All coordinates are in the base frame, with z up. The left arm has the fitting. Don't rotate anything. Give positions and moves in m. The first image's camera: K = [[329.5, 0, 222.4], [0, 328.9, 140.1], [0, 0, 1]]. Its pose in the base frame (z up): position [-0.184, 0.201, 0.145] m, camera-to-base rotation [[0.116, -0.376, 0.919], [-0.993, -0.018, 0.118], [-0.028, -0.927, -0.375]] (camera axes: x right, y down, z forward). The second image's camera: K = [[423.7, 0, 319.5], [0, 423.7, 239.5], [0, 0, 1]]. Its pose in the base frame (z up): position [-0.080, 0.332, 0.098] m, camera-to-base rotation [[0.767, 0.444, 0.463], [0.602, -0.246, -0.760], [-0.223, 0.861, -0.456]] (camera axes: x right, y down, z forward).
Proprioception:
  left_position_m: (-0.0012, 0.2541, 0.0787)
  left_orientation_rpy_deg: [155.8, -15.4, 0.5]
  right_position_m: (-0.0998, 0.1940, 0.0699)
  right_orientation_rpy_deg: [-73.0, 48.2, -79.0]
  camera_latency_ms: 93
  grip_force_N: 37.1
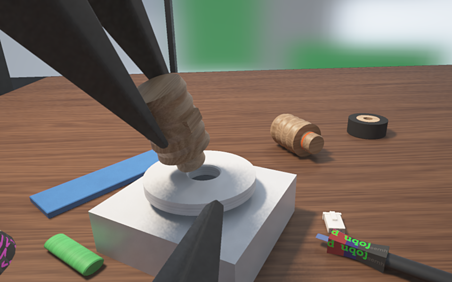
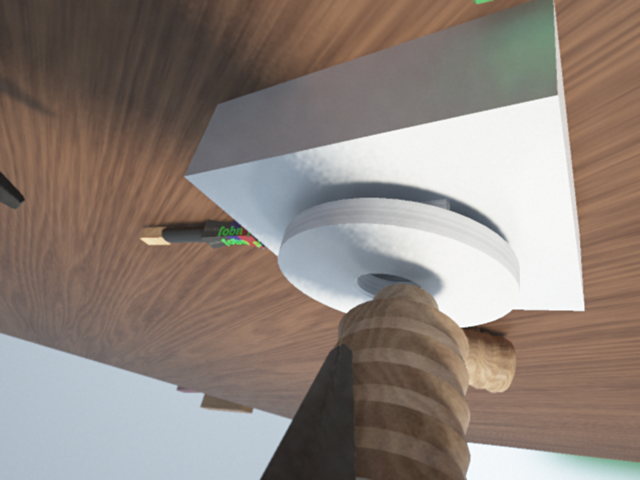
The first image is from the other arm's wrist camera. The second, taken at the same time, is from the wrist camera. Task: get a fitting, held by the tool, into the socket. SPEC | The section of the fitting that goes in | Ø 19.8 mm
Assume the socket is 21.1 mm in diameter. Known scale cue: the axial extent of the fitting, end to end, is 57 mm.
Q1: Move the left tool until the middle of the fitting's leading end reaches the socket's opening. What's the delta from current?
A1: (-0.0005, -0.0077, -0.0066)
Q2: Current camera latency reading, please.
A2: 93 ms
